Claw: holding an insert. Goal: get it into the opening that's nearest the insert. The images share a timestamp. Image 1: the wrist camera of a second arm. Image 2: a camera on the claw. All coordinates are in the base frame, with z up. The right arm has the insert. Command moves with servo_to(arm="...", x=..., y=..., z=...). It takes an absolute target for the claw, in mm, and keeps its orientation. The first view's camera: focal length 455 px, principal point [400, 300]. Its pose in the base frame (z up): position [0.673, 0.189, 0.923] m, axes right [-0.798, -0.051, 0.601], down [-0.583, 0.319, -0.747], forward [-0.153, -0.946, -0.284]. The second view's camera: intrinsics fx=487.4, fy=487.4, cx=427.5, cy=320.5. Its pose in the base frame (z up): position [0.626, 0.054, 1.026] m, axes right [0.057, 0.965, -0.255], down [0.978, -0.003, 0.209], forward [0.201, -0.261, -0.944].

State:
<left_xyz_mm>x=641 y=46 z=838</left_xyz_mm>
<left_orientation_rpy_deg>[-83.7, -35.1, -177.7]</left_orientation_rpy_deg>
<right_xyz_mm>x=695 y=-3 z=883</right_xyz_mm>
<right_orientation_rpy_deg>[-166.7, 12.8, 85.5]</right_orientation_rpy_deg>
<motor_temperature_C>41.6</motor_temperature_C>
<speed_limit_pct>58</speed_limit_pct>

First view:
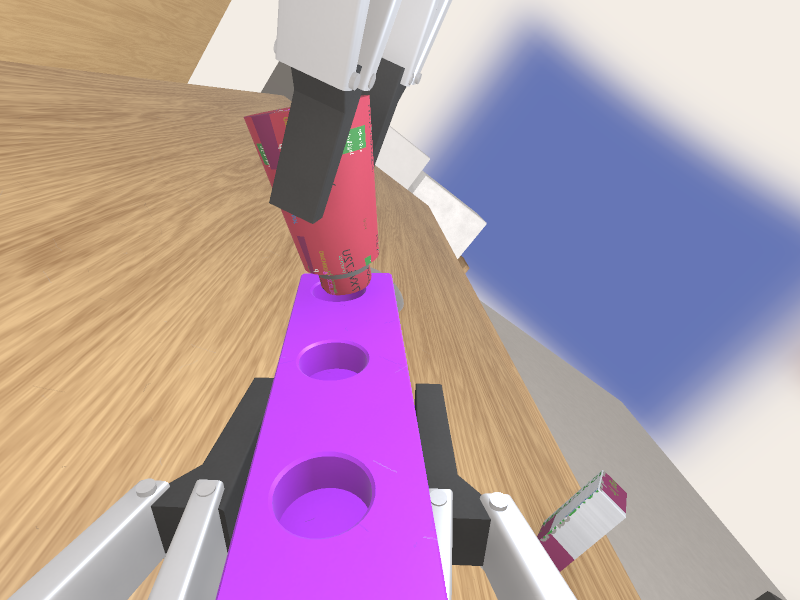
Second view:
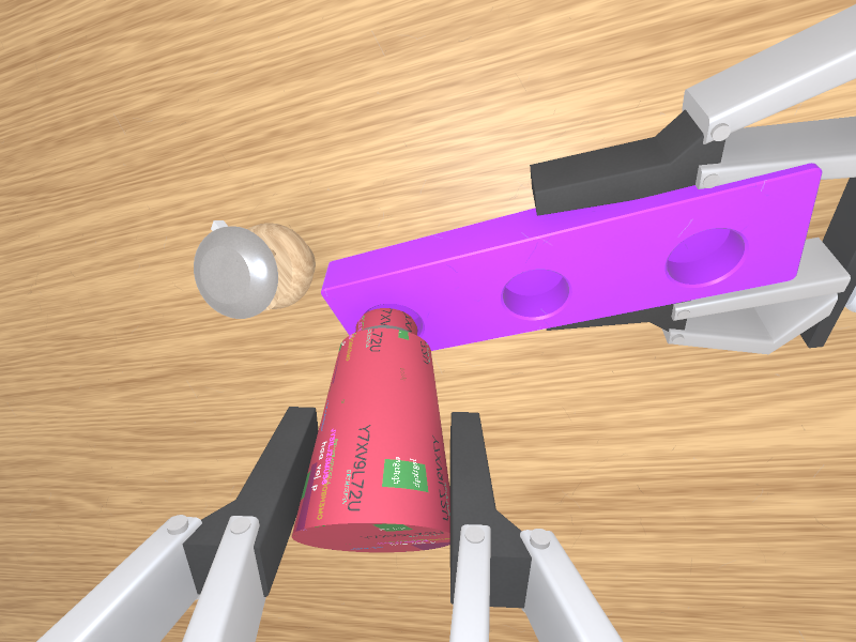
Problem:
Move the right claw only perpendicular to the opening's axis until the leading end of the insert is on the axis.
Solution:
servo_to(arm="right", x=698, y=-2, z=881)

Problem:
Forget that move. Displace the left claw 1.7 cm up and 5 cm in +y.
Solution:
servo_to(arm="left", x=641, y=96, z=855)
